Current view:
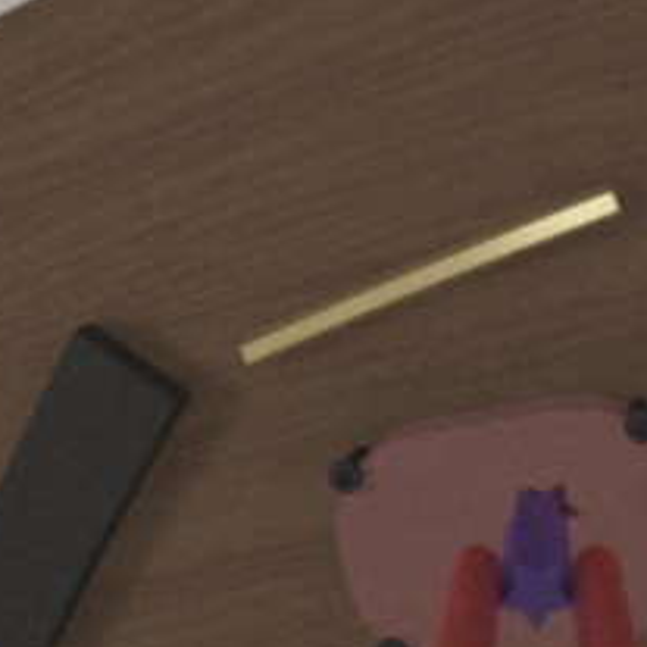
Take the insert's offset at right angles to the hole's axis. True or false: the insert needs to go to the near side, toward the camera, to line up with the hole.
False
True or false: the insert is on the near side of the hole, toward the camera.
True
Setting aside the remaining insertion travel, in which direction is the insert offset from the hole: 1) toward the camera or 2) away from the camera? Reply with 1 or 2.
1
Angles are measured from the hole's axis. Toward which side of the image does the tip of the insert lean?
Left
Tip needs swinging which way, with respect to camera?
Toward the camera.
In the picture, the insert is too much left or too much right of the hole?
Too much left
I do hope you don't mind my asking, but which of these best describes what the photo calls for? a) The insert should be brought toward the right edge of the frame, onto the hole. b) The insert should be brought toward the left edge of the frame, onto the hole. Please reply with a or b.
a
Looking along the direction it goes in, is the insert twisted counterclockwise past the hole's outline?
No.
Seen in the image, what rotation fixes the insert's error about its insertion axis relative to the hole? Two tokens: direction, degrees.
anticlockwise 11
